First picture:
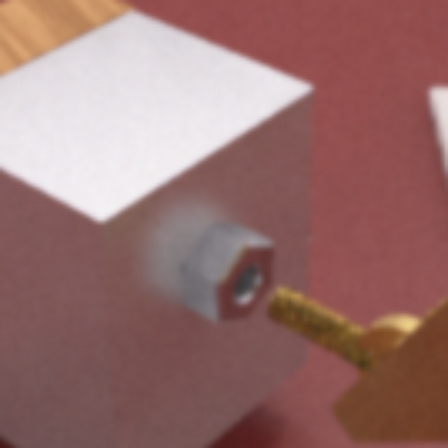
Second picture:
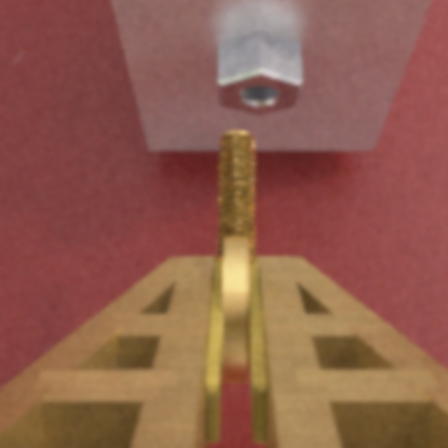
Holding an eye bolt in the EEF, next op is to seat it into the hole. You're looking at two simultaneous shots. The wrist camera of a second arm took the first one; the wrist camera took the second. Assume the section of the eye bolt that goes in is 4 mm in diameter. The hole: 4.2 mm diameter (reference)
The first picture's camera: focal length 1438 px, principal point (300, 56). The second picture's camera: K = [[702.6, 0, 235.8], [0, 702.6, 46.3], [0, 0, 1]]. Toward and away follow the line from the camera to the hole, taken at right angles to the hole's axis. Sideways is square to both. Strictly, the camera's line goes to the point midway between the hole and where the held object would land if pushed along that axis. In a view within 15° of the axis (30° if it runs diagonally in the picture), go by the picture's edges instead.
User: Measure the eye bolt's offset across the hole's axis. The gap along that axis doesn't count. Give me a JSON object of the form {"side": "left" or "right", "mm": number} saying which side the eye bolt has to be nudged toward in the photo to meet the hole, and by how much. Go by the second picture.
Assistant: {"side": "right", "mm": 2.6}

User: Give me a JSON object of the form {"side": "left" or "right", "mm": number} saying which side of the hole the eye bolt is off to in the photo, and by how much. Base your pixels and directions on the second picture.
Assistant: {"side": "left", "mm": 2.6}

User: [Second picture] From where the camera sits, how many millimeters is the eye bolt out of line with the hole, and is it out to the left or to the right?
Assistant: 2.6 mm, to the left

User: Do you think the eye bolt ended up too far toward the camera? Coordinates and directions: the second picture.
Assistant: Yes

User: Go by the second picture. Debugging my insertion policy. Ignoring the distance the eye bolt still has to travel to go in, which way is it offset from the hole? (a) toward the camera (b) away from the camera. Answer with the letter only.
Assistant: a

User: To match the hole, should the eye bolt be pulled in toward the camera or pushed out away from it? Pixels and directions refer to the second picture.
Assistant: Pushed out
